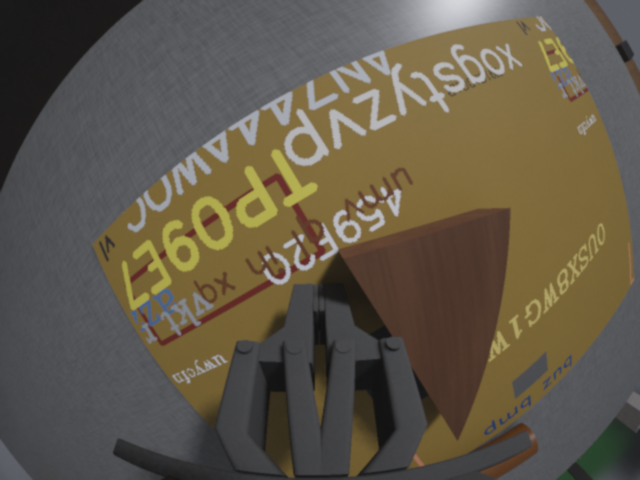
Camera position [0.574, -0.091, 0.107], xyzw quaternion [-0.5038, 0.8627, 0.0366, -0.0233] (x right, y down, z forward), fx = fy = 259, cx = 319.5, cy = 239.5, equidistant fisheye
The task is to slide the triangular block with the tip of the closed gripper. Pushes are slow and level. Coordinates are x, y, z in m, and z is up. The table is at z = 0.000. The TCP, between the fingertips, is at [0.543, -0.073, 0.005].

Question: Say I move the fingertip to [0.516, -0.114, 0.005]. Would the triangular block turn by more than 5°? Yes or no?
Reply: Yes
